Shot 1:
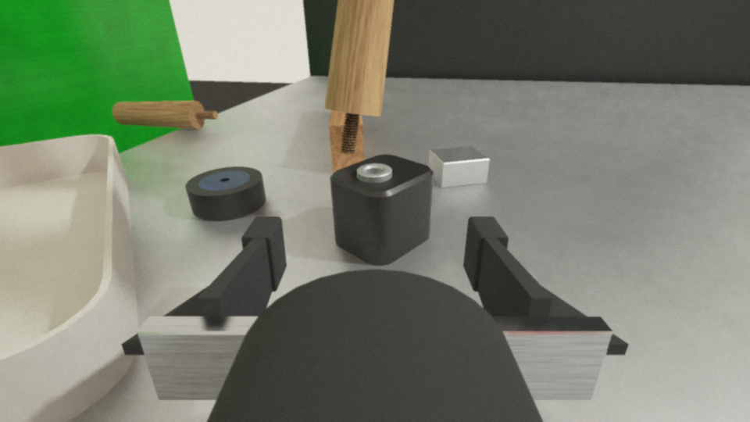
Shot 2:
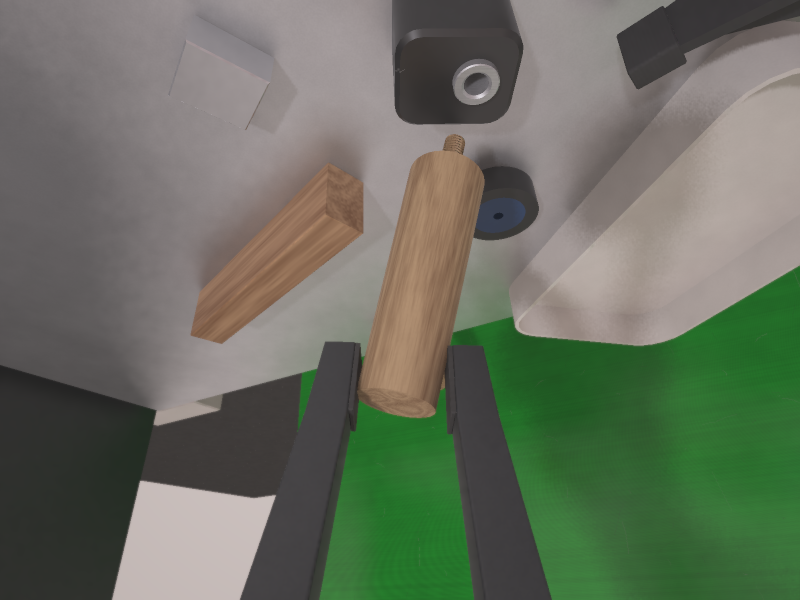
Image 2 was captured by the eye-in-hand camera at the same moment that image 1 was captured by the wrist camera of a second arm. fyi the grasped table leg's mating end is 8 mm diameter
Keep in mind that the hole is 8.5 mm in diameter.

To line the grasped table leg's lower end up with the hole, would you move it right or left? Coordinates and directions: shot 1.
Right
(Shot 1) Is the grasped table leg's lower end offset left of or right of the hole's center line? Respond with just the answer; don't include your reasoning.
Left
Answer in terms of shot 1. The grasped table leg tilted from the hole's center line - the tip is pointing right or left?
Left
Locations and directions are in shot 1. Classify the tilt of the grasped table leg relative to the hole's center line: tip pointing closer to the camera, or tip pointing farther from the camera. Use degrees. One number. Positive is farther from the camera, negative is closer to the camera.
-11.0
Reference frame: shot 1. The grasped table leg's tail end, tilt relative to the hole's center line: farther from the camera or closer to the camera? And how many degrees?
Farther, 11.0°
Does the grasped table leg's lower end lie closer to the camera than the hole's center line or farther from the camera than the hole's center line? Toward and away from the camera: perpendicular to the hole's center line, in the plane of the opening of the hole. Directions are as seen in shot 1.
Farther
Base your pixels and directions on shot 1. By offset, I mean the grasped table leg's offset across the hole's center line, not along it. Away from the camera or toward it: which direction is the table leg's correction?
Toward the camera.
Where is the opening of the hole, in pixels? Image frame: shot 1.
[374, 169]
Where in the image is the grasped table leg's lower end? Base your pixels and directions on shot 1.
[347, 153]
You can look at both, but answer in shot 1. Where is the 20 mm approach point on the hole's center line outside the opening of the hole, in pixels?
[373, 125]
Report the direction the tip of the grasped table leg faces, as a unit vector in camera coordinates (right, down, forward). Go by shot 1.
[-0.14, 0.95, 0.29]
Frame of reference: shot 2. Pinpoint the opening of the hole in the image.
[476, 86]
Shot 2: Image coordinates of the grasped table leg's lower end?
[455, 141]
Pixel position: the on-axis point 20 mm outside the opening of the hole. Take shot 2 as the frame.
[484, 125]
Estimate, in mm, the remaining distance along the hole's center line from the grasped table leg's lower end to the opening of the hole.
1 mm
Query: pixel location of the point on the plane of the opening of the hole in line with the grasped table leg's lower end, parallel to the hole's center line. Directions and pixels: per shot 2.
[454, 140]
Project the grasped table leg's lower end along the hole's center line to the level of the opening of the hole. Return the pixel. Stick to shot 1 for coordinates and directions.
[348, 155]
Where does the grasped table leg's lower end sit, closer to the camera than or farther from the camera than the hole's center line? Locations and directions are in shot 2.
Farther
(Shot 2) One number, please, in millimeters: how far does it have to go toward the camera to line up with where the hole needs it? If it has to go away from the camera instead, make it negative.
+21 mm
